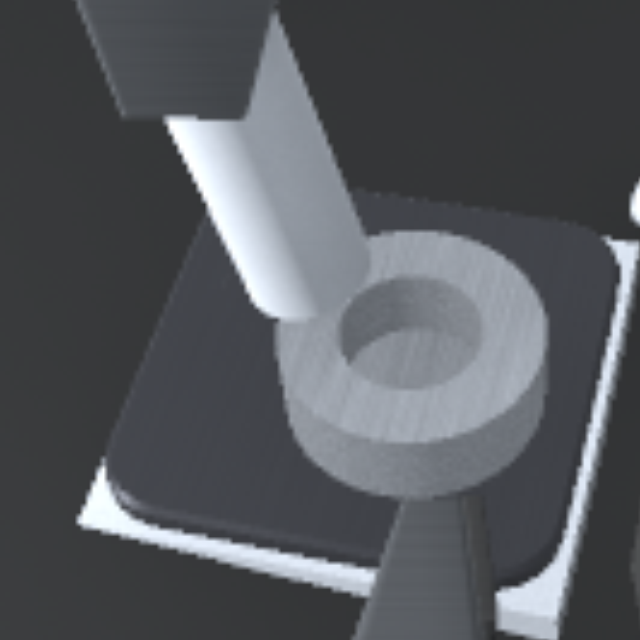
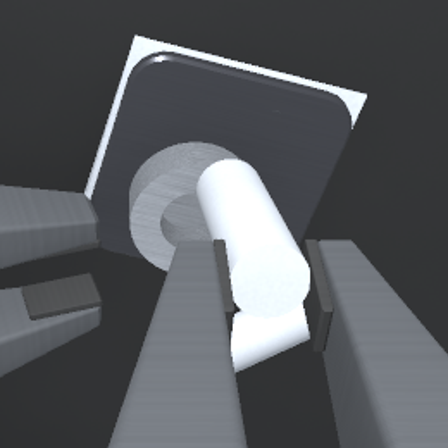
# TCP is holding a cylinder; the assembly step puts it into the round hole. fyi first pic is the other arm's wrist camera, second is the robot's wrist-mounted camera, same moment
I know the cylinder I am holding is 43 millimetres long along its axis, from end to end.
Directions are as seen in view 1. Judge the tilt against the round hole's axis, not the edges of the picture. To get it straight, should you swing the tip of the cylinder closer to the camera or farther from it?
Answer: farther

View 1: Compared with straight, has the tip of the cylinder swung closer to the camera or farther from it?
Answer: closer

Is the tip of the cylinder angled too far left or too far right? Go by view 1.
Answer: Too far right

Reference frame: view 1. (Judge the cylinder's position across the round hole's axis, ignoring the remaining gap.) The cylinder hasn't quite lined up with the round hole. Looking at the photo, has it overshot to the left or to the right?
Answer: It has overshot to the left.

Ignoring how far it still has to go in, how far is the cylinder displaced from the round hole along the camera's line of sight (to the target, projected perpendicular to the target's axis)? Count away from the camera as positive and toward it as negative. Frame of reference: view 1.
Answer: +6.7 mm
